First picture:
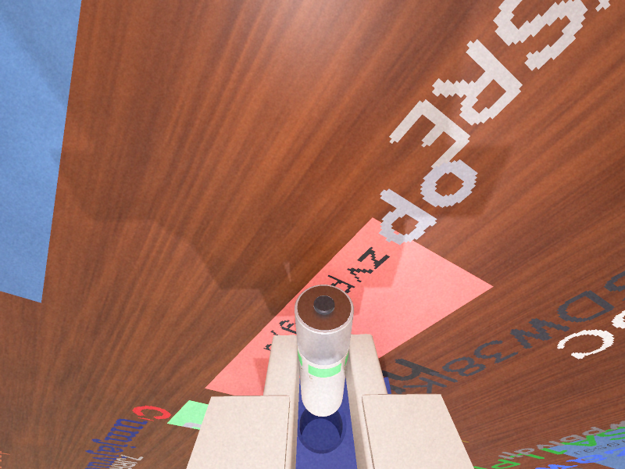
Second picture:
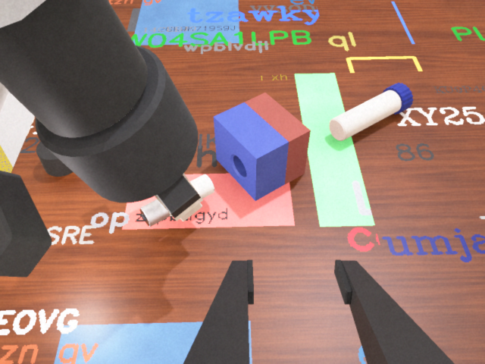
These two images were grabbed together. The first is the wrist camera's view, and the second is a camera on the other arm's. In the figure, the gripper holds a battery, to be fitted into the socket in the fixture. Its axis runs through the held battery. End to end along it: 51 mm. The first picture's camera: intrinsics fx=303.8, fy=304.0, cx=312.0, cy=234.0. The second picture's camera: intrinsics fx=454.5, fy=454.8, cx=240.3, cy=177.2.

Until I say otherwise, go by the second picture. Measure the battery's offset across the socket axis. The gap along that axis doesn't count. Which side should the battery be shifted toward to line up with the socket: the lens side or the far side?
the lens side
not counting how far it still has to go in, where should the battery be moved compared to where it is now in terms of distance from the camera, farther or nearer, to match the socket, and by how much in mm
nearer, 1 mm
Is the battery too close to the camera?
No.
